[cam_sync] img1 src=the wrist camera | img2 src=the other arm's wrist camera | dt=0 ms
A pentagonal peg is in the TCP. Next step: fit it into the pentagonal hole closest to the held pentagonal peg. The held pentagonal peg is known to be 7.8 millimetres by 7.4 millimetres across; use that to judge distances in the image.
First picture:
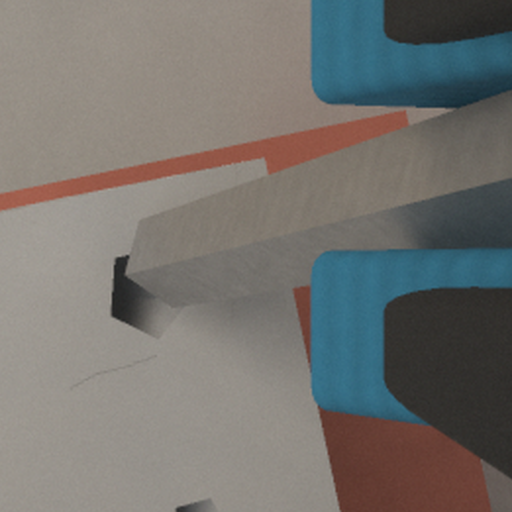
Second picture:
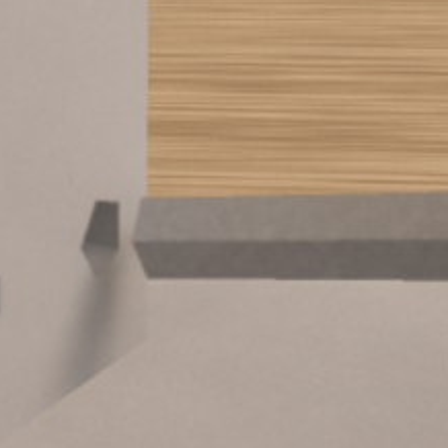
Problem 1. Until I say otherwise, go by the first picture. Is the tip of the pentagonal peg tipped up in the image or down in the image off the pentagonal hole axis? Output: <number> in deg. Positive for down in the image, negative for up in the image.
+4
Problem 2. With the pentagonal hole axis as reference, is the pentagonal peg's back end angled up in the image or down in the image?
Up
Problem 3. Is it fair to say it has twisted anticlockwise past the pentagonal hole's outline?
No
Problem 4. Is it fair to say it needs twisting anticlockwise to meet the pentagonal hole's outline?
Yes
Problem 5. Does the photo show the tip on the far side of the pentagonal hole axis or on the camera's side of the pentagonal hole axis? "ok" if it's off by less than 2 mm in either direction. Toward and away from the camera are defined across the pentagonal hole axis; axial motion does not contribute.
ok
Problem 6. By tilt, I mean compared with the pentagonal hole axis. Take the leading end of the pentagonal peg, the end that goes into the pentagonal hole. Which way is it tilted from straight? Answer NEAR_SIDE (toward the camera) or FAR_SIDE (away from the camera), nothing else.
FAR_SIDE
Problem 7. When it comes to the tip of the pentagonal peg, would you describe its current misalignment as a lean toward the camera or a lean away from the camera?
Away
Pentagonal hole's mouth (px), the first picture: [148, 291]
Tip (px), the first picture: [170, 259]
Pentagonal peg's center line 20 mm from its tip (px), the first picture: [292, 227]
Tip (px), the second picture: [149, 236]
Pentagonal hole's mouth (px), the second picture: [102, 235]
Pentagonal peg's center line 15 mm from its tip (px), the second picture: [295, 235]
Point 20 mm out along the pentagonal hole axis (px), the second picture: [293, 278]
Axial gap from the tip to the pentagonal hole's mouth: 4 mm
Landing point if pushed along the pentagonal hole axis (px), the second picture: [115, 229]
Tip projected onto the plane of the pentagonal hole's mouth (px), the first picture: [143, 261]
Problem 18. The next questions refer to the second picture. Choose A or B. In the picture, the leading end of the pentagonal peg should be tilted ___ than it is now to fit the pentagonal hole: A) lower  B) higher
B
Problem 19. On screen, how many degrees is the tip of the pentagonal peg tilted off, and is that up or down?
12°, down
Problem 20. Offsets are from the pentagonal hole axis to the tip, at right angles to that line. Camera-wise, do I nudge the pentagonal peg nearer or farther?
nearer
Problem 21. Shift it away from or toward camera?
Toward
